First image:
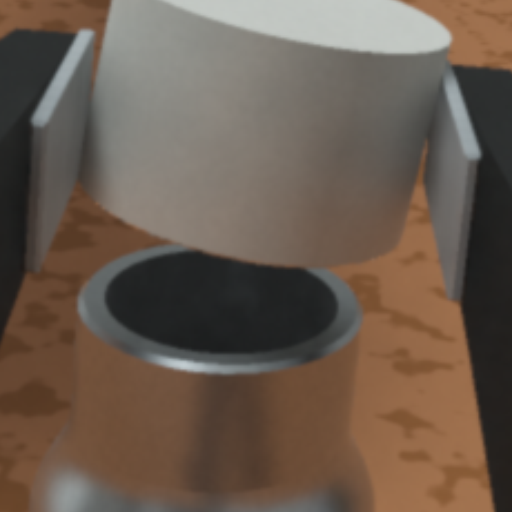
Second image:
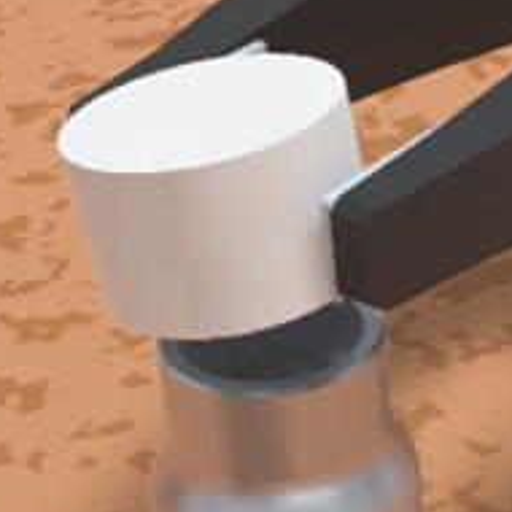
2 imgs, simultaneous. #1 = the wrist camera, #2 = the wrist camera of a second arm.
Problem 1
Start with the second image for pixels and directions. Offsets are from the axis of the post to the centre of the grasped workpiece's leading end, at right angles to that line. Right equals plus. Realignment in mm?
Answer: 2.4 mm

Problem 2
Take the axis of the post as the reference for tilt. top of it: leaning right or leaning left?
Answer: left

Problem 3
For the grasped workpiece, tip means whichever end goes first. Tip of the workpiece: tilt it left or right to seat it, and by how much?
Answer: Left by 8°

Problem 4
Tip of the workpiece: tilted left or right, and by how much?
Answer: Right by 8°

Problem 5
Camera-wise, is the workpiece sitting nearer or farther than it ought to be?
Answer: nearer

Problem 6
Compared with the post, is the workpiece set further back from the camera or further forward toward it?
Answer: Further forward

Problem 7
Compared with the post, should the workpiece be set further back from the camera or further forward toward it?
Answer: Further back

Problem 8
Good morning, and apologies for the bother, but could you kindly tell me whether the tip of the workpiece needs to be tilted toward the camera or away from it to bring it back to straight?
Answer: Away

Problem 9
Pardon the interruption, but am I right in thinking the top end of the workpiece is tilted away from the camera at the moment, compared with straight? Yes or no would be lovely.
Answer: Yes

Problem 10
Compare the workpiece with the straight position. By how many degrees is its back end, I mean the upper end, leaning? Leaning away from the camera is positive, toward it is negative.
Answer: +3°
